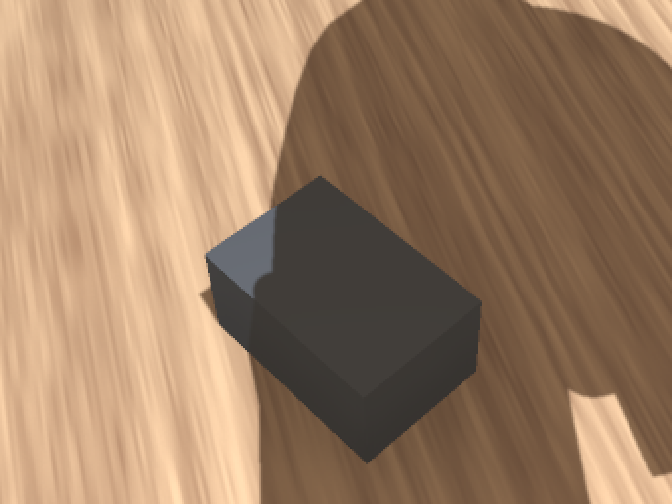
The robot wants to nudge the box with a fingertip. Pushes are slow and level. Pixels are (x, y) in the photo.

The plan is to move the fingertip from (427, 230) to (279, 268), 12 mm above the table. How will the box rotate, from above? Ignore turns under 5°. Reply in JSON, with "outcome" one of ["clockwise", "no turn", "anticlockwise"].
{"outcome": "anticlockwise"}
